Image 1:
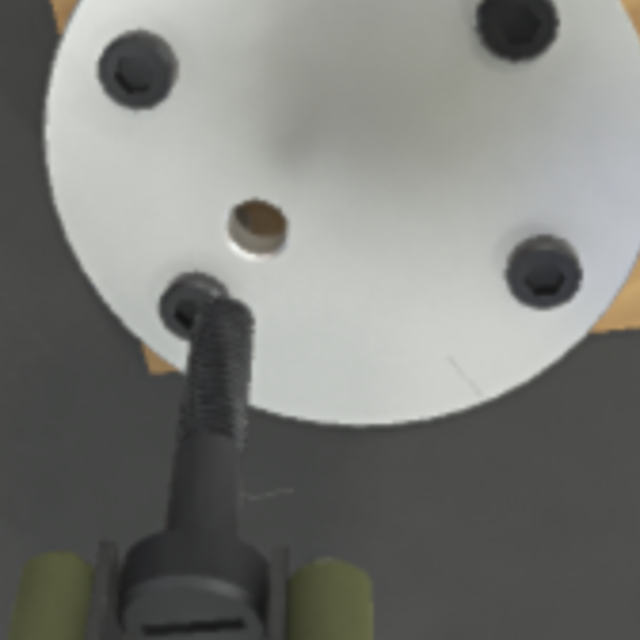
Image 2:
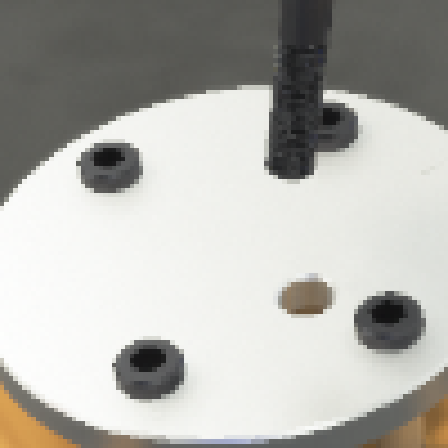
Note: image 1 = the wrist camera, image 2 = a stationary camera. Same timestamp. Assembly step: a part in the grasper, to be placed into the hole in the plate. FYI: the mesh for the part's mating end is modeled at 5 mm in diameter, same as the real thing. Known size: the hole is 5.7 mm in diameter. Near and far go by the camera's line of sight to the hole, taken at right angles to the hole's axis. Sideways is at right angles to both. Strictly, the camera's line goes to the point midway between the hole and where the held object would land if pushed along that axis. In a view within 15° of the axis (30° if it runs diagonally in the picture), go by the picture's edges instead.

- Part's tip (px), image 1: (224, 318)
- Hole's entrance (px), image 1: (256, 229)
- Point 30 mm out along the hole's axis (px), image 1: (188, 421)
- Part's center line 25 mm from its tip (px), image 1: (197, 576)
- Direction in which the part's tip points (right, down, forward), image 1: [-0.04, -0.59, 0.81]
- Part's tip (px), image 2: (289, 168)
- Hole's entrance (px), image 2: (306, 294)
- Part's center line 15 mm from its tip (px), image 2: (303, 33)
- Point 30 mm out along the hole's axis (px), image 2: (278, 52)
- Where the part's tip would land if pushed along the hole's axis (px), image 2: (304, 294)
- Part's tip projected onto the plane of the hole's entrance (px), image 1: (256, 227)
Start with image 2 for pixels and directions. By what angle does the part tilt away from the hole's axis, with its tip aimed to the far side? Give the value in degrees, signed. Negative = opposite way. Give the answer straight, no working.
-5
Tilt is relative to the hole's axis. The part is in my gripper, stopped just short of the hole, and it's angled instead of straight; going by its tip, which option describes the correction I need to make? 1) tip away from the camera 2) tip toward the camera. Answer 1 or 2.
1
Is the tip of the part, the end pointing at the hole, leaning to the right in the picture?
No
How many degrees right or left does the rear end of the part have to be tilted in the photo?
11° left.
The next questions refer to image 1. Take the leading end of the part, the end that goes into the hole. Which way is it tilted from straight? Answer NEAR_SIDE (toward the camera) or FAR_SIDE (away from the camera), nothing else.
NEAR_SIDE
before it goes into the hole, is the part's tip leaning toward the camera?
yes
